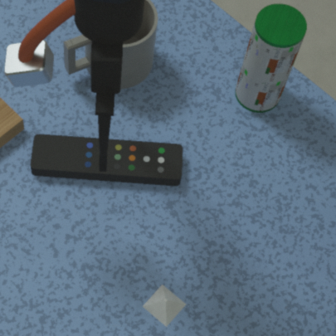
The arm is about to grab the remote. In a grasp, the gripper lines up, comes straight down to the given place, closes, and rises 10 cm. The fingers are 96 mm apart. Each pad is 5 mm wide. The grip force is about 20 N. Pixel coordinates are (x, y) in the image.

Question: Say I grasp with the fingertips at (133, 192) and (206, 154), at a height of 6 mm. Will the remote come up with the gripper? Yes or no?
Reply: No
